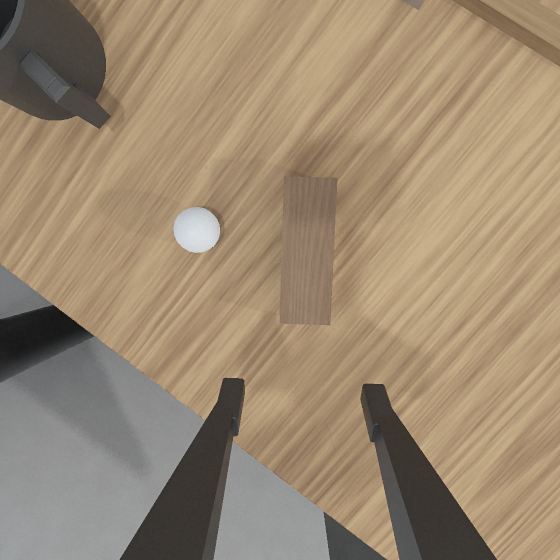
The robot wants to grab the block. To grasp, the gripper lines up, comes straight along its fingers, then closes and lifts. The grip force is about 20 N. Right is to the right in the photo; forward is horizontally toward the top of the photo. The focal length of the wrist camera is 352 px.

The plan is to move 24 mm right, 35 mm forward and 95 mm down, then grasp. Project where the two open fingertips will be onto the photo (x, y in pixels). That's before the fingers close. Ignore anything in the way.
[292, 287] and [367, 290]

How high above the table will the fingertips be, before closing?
15 mm

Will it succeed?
No
